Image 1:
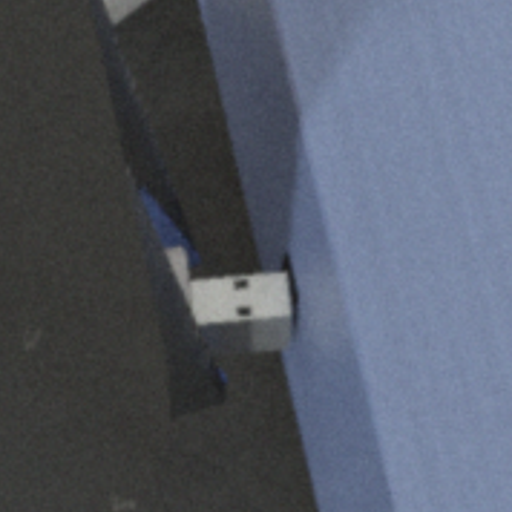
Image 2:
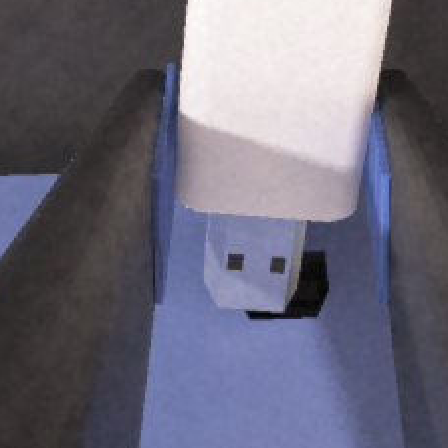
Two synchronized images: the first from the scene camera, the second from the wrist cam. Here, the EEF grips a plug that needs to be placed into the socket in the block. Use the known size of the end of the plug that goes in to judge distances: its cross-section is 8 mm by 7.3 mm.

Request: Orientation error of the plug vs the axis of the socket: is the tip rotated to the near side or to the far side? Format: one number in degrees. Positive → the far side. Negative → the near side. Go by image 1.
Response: -6.1
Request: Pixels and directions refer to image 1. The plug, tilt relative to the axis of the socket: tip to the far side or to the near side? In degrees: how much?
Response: 6.1 degrees to the near side
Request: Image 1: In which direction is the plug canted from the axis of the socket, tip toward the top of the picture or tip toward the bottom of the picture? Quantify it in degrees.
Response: 3.8 degrees down
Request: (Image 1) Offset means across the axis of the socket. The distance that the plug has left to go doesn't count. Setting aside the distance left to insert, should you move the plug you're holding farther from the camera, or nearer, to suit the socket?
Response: Farther
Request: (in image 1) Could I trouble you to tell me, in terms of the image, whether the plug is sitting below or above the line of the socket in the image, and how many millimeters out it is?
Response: Below, 2.3 mm
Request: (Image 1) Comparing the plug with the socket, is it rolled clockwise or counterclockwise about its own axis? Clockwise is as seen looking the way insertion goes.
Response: Clockwise
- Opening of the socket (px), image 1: (290, 286)
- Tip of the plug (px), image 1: (288, 306)
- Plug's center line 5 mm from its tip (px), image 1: (247, 310)
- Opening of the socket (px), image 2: (281, 284)
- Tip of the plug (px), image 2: (250, 280)
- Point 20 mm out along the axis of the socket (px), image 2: (281, 115)
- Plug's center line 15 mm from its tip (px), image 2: (267, 147)
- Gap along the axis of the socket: 0.8 mm
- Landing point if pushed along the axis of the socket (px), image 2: (250, 286)
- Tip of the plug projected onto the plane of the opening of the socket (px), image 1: (295, 305)
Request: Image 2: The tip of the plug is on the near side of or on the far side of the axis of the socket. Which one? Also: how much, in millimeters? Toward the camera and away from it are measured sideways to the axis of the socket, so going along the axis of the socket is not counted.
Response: 0.2 mm to the near side
